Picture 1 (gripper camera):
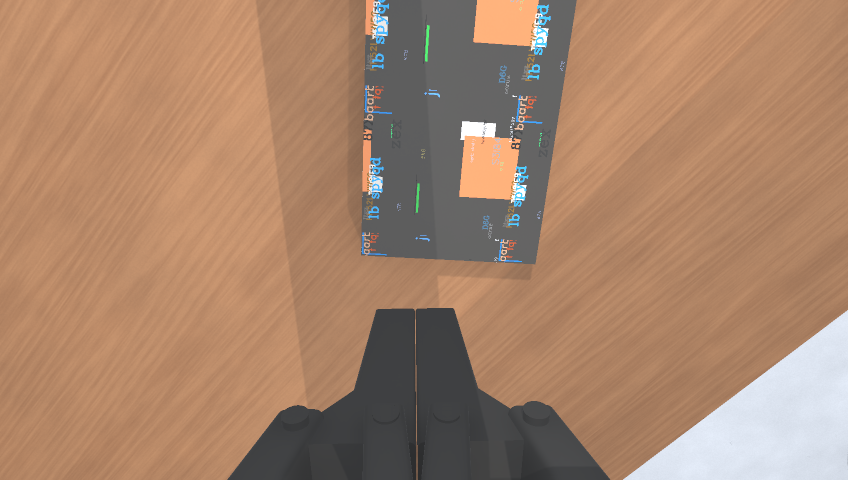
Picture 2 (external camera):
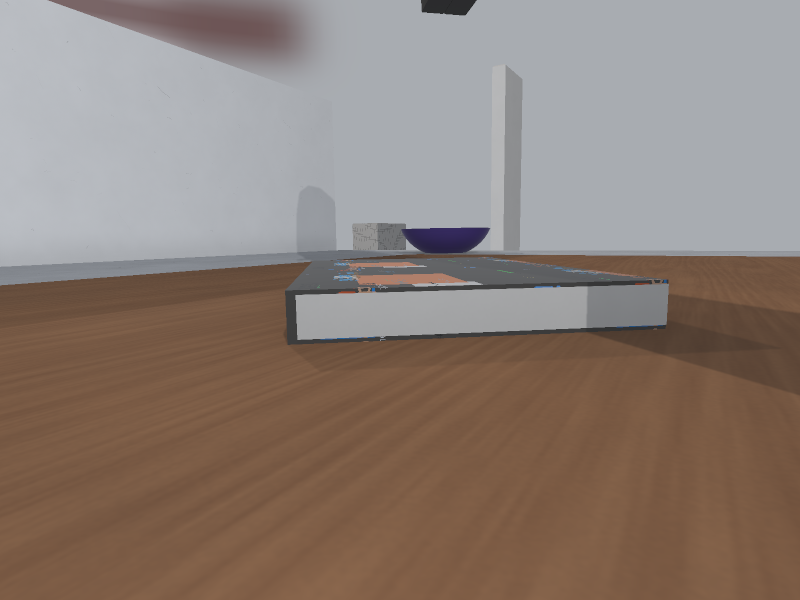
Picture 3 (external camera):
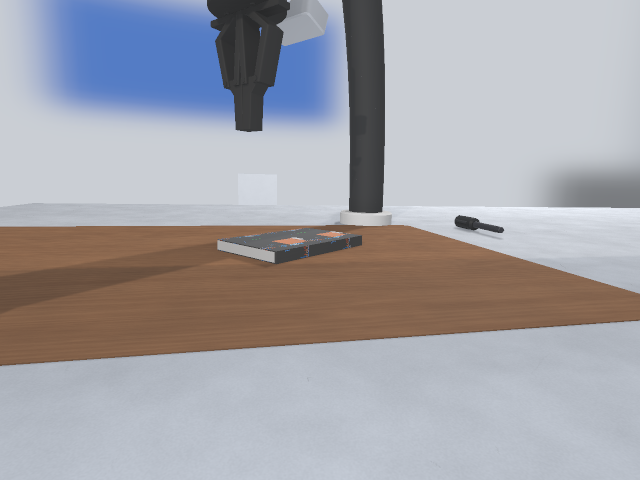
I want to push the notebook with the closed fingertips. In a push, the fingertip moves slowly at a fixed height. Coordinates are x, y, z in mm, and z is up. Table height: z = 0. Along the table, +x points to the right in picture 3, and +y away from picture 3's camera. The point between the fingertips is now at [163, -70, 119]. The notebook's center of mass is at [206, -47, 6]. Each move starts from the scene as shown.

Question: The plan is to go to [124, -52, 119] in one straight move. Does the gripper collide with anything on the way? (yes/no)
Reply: no

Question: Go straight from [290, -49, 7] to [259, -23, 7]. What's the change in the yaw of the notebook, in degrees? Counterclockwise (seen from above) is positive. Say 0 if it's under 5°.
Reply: 15

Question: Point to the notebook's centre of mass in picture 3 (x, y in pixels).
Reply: [294, 242]

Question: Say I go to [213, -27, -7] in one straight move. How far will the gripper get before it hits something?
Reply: About 121 mm

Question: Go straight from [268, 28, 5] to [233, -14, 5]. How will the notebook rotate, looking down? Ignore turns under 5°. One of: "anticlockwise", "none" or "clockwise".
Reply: none

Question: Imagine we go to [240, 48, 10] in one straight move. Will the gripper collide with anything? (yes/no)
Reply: no

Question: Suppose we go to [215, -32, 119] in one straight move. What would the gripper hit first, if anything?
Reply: Nothing

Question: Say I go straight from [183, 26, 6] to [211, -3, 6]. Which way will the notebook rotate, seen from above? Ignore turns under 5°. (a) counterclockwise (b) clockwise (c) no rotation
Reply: b

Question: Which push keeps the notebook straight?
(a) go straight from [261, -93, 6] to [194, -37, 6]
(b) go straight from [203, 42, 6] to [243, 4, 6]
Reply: (a)

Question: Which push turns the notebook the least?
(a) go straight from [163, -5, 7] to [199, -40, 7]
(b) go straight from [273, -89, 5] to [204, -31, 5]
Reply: (a)
